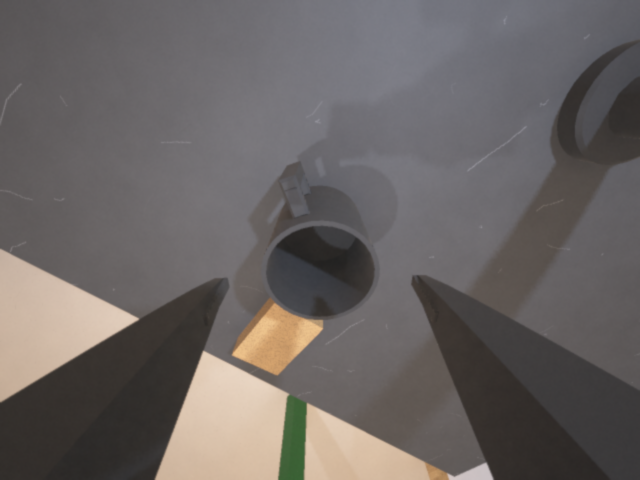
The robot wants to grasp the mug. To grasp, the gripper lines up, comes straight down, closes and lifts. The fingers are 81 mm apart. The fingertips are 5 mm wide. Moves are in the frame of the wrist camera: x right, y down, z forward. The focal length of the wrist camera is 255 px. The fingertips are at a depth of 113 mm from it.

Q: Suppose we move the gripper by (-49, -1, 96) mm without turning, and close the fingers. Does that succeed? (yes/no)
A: yes

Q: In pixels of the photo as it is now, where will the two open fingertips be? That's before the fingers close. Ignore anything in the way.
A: (210, 261) and (309, 259)

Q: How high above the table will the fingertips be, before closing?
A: 58 mm

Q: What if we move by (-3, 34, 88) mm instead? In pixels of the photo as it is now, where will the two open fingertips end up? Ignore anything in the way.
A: (265, 306) and (368, 305)

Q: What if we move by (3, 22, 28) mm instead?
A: (251, 313) and (398, 311)

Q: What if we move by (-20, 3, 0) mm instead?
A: (182, 288) and (365, 285)

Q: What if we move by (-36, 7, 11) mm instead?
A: (163, 293) and (329, 291)
